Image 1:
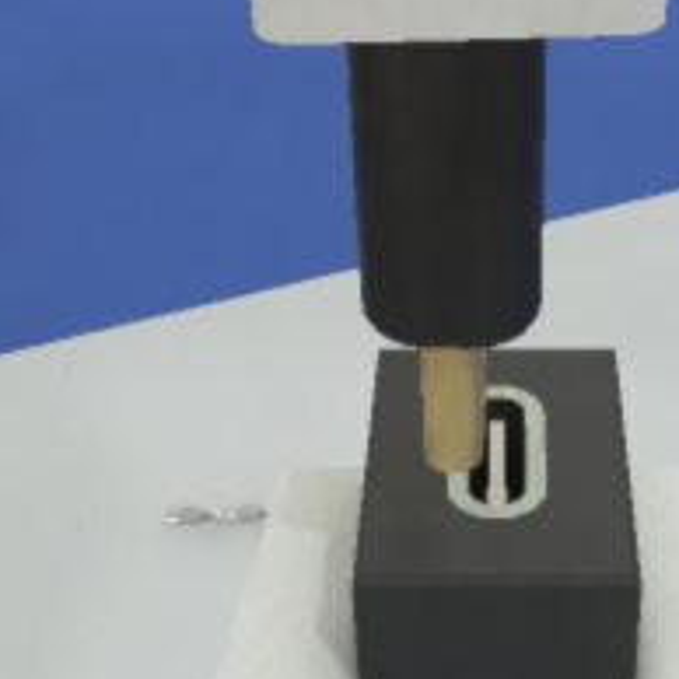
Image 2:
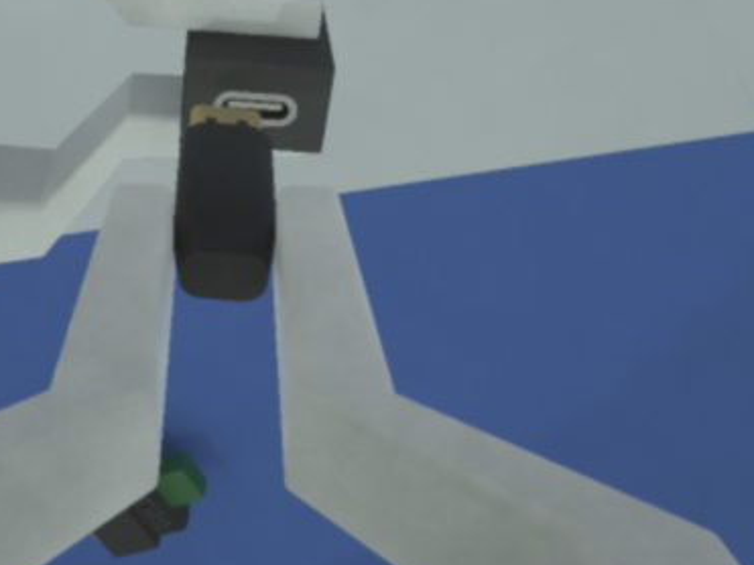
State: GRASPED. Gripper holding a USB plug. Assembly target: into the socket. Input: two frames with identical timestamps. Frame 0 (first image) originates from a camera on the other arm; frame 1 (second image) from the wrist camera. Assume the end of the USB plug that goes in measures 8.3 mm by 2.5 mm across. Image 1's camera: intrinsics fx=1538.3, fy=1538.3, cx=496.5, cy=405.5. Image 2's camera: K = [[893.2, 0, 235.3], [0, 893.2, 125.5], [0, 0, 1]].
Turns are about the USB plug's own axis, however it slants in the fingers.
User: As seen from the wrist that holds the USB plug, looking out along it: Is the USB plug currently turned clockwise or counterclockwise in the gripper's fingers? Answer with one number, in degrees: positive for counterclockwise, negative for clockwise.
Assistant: -6

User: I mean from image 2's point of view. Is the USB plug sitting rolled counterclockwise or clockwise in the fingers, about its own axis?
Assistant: clockwise

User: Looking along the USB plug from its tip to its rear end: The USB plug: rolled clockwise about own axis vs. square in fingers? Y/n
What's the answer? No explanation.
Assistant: no

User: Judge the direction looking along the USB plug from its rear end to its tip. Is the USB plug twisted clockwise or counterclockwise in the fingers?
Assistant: clockwise

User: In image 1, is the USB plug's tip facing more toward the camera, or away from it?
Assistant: away
